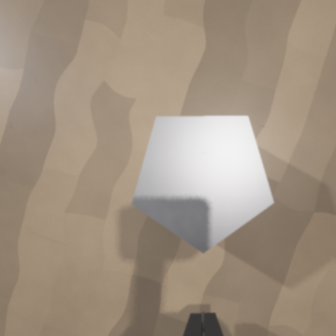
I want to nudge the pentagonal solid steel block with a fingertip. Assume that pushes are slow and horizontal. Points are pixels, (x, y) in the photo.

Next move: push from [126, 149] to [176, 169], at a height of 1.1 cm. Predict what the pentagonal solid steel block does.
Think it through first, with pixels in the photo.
In the photo, it goes mostly right.
The center of mass is at [202, 180].
The push's line passes through the center of mass.
Pushing right, through the center of mass, slides it with almost no turn.
Answer: It slides along with almost no turn.
